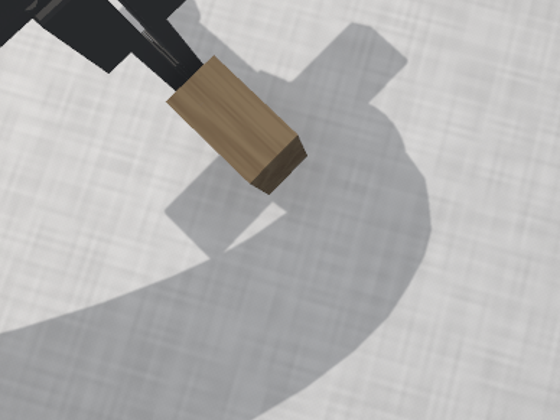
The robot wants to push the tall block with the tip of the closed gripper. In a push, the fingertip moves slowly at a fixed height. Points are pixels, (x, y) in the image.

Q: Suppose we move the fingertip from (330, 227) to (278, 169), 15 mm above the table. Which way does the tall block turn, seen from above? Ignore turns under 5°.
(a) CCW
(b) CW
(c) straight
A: c
